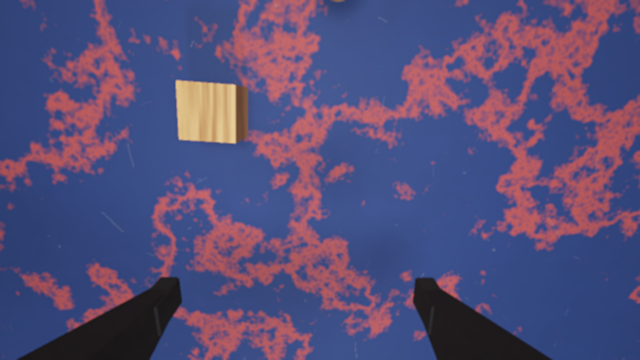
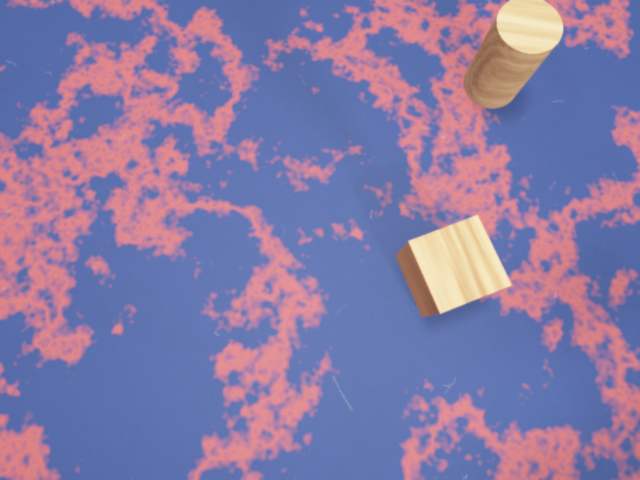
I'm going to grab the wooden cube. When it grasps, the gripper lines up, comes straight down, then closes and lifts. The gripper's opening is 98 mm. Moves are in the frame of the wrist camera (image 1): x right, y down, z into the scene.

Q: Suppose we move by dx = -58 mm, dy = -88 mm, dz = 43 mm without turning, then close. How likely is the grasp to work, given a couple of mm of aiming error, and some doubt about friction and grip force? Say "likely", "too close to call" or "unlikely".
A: too close to call
